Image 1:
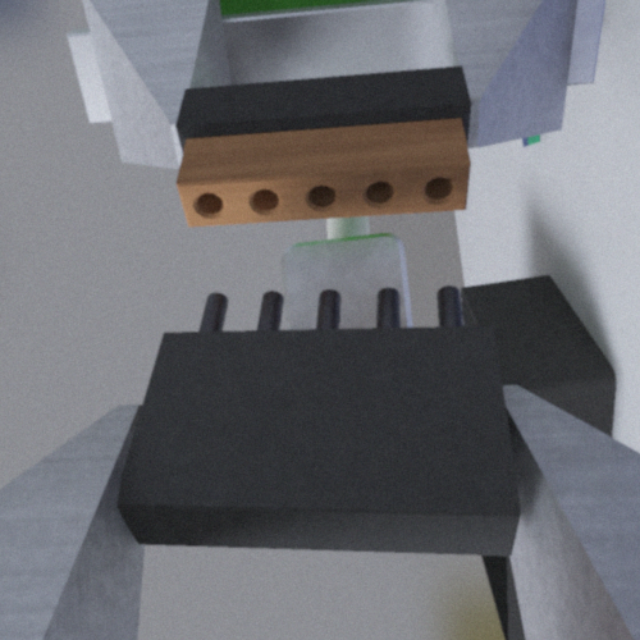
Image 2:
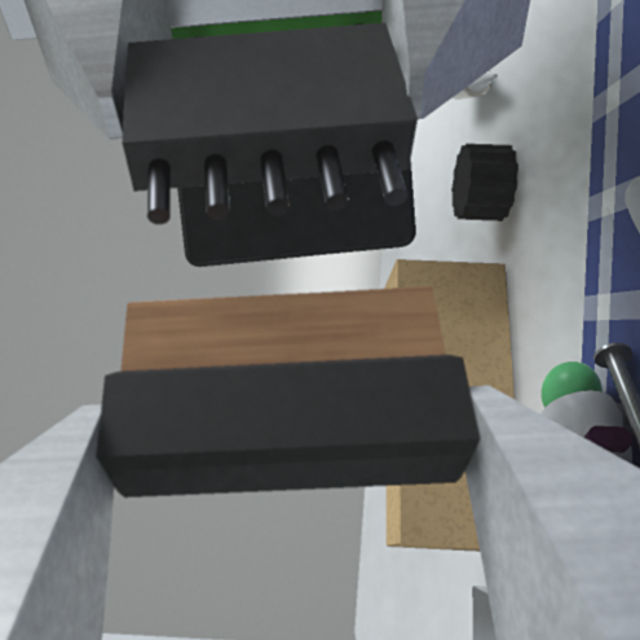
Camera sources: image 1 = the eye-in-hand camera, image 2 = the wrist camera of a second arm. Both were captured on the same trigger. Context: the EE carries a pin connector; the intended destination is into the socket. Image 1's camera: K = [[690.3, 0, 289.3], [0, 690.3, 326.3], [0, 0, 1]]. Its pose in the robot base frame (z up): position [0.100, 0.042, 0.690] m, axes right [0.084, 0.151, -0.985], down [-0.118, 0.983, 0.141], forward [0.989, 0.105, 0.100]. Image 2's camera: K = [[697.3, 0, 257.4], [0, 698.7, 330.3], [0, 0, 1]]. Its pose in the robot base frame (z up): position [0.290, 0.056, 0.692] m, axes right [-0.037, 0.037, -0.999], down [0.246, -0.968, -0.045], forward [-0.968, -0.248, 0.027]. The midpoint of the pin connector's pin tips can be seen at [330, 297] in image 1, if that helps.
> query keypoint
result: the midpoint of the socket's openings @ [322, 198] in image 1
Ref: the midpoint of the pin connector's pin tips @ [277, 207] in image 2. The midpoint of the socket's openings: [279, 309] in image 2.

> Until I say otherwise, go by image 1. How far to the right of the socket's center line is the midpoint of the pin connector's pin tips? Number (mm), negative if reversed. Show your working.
Leading end at [330, 297], socket at [322, 198]
Gap along the axis ≈ 10.8 mm
Pushed straight in, it lands at [330, 244]
Its miss has a component of 7.9 px right
Scale that way ≈ 6.96 px/mm
Offset = 7.9 / 6.96 = 1.1 mm
Answer: 1.1
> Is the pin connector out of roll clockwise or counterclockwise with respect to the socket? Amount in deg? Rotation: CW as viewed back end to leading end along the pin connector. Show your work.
Across its leading end, its midline runs from [207, 300] to [459, 293]
Matched to the socket, that would run from [207, 298] to [459, 295]
So it's rolled about 1° counterclockwise
Answer: 1 degree counterclockwise
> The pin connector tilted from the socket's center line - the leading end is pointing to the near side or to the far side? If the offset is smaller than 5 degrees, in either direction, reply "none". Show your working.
If it were straight, the pin connector would be seen about 47° from end-on
It's seen about 45° from end-on
Its back end leans 47 - 45 = 2° to the near side, so its leading end points to the far side
Answer: none
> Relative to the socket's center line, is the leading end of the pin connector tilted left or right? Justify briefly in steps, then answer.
Leading end at [330, 297]
30 mm back along its center line: [315, 490]
If it were straight, that would be at [330, 495]
The difference has a component of 15.0 px left
At about 9.15 px/mm, that's 15.0 / 9.15 = 1.6 mm
Its back end leans asin(1.6 / 30) = 3° that way, so its leading end points right
Answer: right
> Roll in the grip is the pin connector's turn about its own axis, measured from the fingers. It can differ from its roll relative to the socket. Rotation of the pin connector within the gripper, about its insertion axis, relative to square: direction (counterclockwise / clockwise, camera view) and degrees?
counterclockwise, 4°
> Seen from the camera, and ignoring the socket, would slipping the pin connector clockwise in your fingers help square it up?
Yes
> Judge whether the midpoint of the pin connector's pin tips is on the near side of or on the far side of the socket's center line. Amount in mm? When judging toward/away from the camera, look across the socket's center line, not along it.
8.6 mm to the far side
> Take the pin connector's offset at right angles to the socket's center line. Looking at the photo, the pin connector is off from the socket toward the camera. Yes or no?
No
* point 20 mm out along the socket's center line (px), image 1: [321, 303]
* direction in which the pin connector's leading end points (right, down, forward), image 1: [0.09, -0.73, 0.68]
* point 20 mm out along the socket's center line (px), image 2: [273, 202]
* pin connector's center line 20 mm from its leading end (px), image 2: [265, 114]
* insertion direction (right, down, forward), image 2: [0.03, 0.83, -0.55]
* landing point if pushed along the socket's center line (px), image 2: [281, 269]
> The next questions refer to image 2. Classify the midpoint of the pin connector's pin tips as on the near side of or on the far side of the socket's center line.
near side
